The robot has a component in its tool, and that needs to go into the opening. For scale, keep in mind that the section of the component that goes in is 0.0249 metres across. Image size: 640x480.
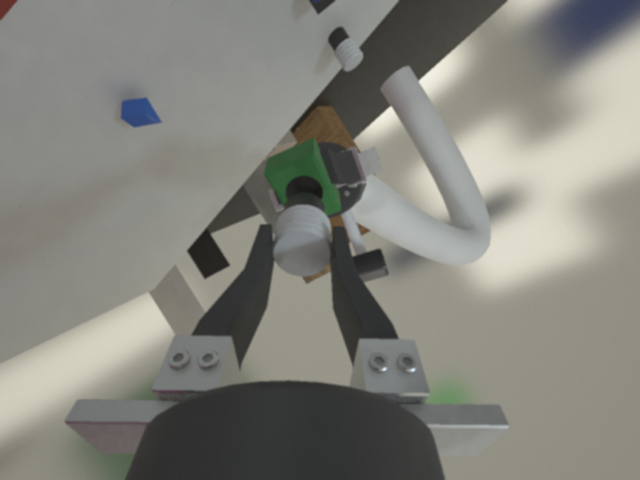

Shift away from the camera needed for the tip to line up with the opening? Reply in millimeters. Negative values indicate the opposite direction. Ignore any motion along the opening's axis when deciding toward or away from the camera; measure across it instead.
3.6
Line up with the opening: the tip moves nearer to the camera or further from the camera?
Further
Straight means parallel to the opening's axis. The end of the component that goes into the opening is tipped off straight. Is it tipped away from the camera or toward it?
away
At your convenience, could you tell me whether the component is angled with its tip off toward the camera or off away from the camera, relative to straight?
Away
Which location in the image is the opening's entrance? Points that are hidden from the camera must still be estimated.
(304,193)
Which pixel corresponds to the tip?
(304,210)
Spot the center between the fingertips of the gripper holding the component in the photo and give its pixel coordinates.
(302,244)
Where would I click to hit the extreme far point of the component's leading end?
(303,227)
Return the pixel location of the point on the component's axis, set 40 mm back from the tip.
(302,250)
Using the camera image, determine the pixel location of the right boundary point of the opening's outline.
(323,194)
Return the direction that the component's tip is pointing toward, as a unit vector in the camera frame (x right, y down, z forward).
[-0.01, -0.57, 0.82]
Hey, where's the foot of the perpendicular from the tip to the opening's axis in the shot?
(302,215)
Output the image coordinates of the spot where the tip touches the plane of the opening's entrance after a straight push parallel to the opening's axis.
(305,188)
